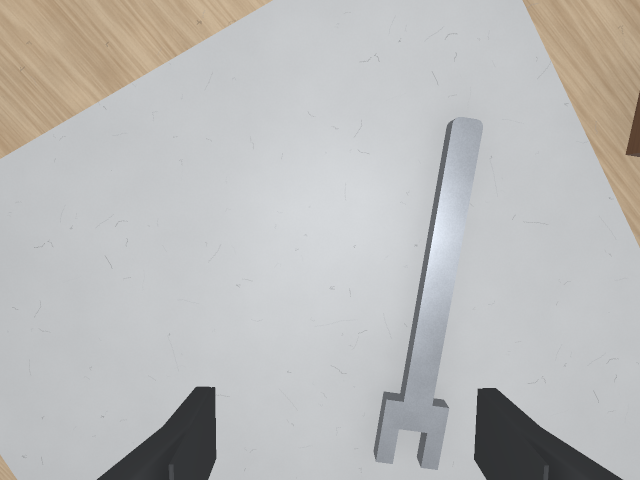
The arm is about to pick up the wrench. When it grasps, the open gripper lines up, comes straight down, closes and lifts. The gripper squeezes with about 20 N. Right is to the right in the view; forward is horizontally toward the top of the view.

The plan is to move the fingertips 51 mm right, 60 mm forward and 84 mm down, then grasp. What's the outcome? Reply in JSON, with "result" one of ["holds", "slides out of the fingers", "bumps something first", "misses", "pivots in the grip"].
{"result": "holds"}

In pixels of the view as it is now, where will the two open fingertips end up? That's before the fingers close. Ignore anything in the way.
(357, 215) and (514, 217)

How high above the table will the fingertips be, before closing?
4 mm
